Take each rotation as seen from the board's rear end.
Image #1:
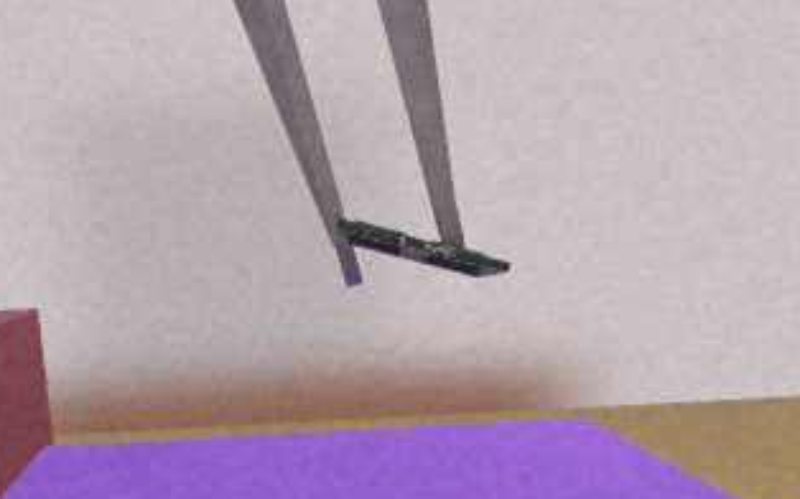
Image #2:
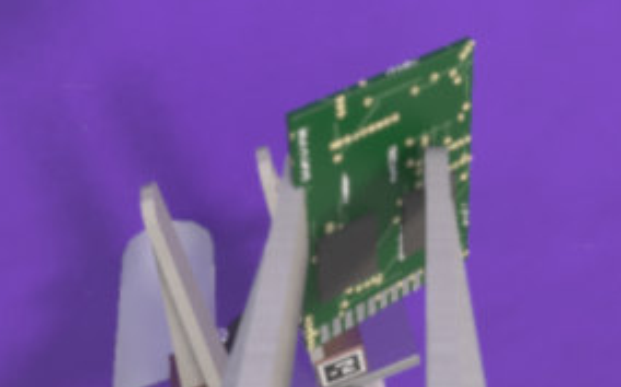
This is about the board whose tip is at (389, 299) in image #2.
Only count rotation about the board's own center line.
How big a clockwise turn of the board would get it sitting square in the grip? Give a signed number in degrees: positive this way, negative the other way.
32
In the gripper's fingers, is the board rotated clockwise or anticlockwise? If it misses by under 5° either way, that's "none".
Anticlockwise
